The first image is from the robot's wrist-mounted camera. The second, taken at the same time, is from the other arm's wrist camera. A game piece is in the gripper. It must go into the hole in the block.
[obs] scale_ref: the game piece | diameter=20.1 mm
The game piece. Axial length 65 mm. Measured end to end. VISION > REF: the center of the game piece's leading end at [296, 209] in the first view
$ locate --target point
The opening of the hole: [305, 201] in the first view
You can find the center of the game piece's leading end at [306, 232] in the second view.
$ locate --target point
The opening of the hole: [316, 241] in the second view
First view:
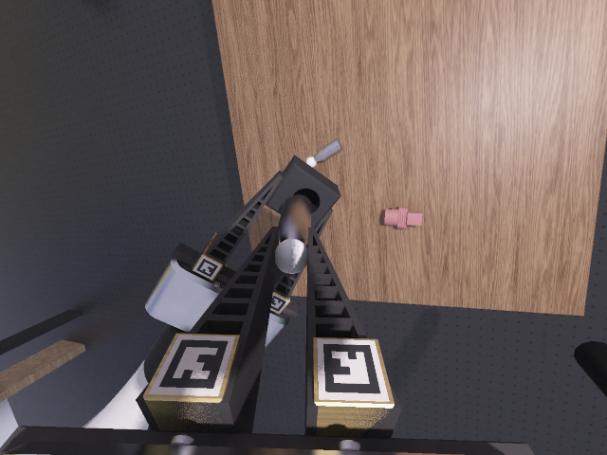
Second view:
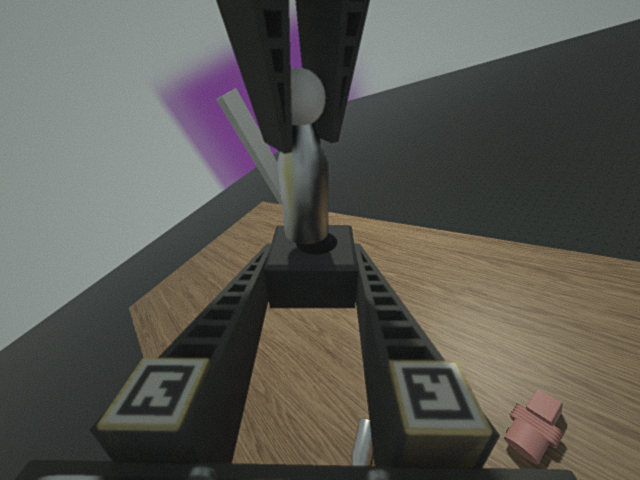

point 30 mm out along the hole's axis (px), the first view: [306, 220]
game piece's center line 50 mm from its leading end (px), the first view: [292, 249]
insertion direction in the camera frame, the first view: [0.00, -0.47, 0.89]
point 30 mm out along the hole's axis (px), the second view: [315, 185]
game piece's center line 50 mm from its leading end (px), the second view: [300, 117]
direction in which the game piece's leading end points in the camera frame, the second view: [0.02, 0.81, 0.59]
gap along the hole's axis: 9.1 mm
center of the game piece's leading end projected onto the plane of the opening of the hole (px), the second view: [307, 248]
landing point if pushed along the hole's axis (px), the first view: [296, 204]

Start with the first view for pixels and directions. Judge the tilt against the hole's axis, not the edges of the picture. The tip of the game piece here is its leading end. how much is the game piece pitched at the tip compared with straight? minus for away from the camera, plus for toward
+1.6°

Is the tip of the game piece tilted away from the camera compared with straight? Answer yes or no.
no

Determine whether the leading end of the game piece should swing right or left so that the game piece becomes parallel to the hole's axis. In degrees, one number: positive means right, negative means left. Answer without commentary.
-1.3

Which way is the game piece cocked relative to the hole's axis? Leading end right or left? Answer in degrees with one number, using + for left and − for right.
-1.3

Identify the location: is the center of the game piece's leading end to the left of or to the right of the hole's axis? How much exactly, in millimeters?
left, 6.5 mm

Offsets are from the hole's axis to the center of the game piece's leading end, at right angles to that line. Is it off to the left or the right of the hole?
left

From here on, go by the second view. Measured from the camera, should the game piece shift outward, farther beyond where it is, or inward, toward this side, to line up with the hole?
Outward

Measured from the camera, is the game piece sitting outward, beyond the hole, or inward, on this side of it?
Inward
